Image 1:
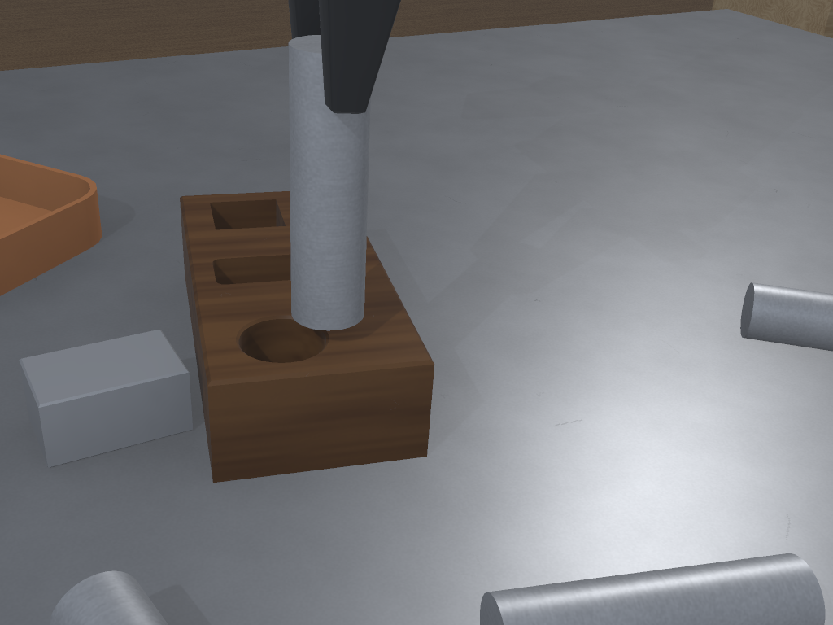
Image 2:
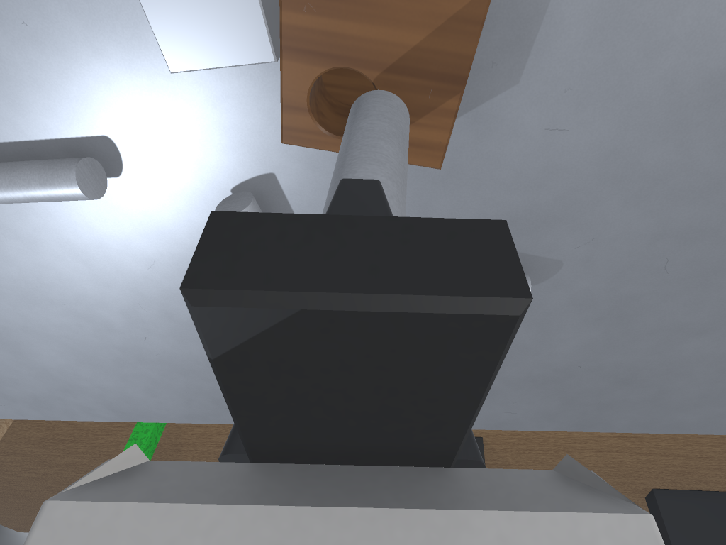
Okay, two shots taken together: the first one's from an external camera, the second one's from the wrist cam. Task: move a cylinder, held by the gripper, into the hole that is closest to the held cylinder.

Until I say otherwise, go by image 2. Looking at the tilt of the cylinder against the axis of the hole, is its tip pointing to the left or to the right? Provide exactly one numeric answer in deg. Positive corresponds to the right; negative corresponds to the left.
0
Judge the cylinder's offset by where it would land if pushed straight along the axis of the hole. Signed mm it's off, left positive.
-12.7 mm
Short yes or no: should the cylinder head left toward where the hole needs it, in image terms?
Yes
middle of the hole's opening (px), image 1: x=282, y=338
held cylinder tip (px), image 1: x=327, y=312
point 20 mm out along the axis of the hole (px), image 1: x=282, y=274
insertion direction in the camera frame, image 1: [-0.06, 0.87, 0.49]
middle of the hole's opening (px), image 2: x=343, y=105
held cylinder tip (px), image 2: x=379, y=120
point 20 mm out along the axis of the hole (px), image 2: x=335, y=134
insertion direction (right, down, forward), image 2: [0.10, -0.71, 0.69]
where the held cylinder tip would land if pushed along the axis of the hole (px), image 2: x=380, y=111
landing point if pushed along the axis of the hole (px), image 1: x=327, y=333
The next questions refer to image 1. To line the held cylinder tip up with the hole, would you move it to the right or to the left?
left
